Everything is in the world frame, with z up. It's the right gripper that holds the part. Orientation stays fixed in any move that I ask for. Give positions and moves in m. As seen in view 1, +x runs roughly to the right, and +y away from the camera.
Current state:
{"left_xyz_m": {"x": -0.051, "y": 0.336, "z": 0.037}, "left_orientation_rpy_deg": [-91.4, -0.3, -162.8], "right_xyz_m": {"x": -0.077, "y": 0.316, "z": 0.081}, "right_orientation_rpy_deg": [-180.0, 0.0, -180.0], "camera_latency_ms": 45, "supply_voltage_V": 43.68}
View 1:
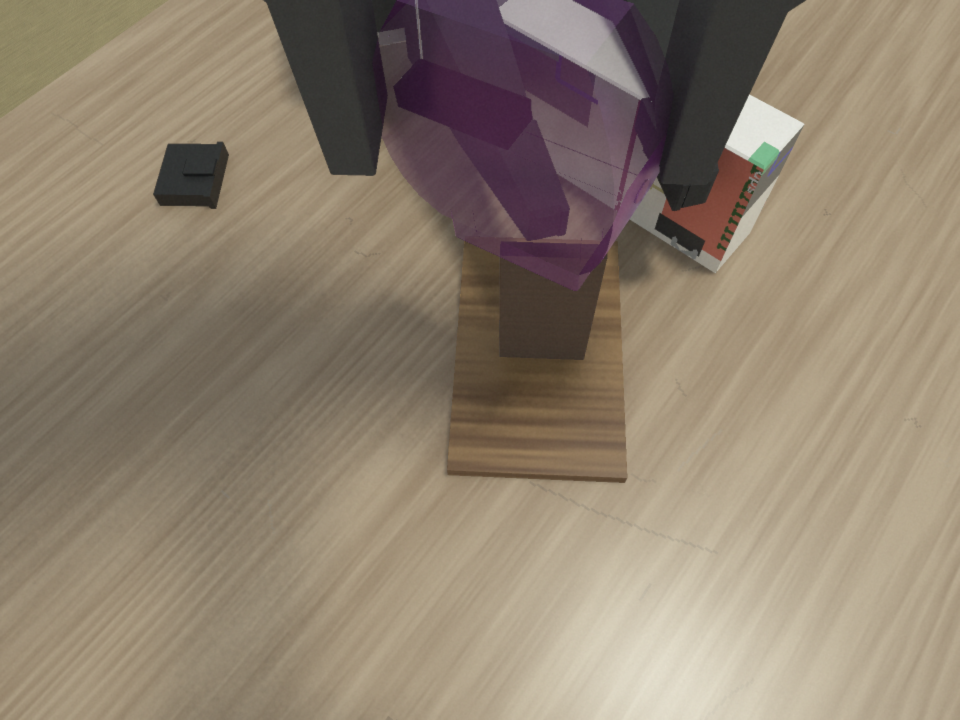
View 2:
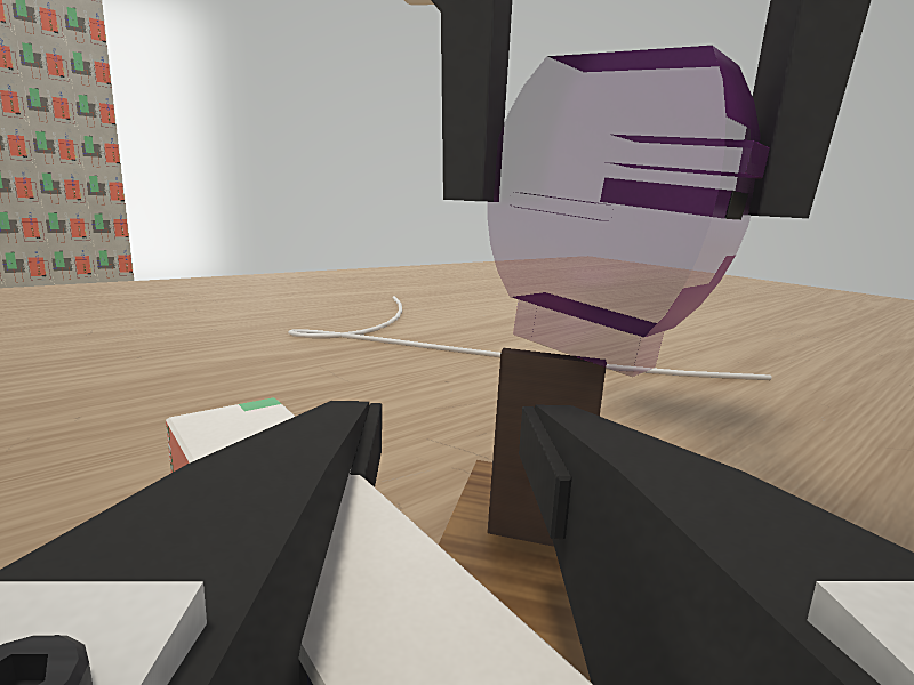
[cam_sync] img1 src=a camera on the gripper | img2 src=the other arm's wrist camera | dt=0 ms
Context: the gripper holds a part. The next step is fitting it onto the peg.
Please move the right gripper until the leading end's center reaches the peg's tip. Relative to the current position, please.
{"x": 0.006, "y": 0.000, "z": -0.002}
